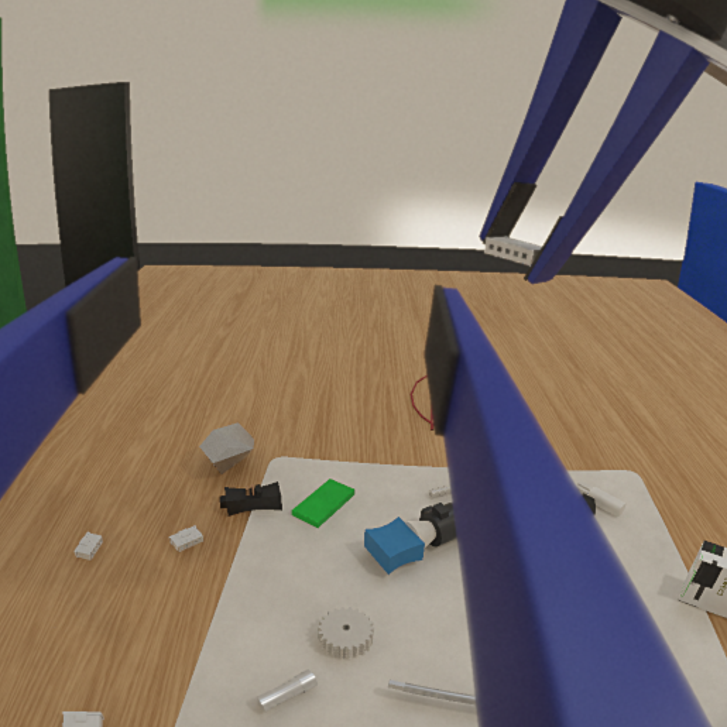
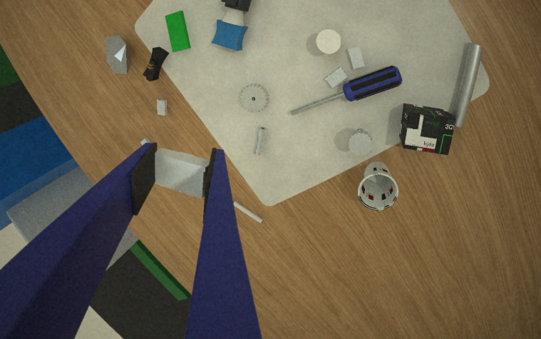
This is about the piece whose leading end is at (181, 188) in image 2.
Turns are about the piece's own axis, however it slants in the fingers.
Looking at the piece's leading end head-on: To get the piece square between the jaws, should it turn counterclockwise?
No
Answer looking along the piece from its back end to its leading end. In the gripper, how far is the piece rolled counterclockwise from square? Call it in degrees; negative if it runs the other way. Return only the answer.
-23
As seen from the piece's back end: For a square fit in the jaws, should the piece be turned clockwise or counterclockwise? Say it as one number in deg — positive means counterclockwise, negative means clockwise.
23
